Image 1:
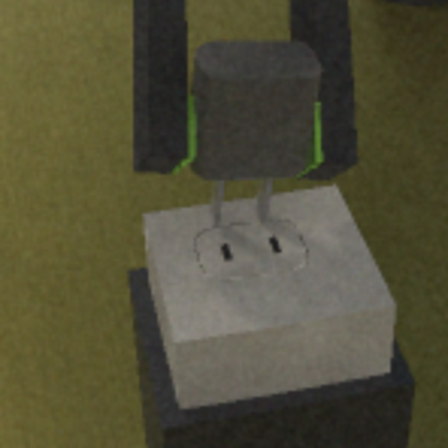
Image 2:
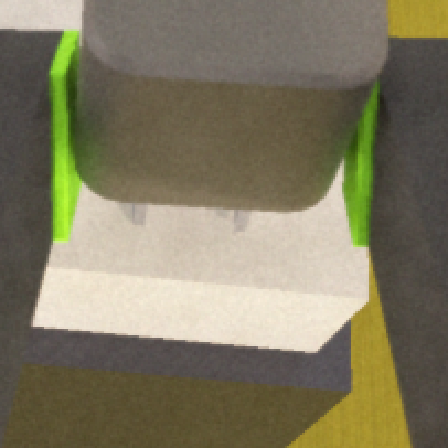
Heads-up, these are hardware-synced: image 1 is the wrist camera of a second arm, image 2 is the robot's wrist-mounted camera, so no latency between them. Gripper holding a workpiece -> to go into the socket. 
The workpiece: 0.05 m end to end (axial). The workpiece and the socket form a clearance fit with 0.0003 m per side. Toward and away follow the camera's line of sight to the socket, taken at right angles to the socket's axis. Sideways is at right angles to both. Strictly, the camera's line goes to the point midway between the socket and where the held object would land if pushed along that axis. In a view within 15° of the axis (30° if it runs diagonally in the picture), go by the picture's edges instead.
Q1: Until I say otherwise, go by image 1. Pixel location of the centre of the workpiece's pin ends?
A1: [237, 219]
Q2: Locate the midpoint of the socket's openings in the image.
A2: [250, 248]
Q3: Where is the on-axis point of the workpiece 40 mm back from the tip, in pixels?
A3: [254, 90]
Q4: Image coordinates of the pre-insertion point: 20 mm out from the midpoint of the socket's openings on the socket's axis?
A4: [249, 186]
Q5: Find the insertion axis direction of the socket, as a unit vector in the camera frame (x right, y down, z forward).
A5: [0.05, 0.87, 0.48]
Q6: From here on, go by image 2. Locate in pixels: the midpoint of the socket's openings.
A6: [183, 125]
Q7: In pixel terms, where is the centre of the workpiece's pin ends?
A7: [189, 206]
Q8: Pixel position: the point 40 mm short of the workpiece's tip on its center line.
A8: [226, 46]
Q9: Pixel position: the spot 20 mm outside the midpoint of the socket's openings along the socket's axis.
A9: [219, 53]
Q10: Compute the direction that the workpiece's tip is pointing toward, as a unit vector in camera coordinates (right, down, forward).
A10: [-0.12, 0.45, 0.89]
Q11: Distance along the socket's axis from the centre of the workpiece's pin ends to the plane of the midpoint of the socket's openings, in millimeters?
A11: 1 mm
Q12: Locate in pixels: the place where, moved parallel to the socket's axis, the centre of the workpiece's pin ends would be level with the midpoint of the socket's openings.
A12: [187, 209]
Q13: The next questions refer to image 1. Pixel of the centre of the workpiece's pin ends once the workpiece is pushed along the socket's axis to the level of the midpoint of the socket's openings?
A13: [237, 222]
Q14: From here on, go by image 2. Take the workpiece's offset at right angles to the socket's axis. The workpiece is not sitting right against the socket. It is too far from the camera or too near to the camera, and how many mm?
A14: Too near to the camera, by 10 mm.
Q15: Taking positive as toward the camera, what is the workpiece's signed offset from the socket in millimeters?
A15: +10 mm
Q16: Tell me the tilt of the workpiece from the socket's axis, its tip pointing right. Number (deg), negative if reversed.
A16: 7
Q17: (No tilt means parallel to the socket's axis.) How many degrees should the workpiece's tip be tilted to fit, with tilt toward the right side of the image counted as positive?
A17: -7°
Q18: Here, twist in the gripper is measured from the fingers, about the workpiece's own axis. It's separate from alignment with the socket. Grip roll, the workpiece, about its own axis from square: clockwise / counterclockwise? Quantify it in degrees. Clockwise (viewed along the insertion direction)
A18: 0°
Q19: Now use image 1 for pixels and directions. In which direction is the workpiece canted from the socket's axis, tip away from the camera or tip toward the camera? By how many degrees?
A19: 0°
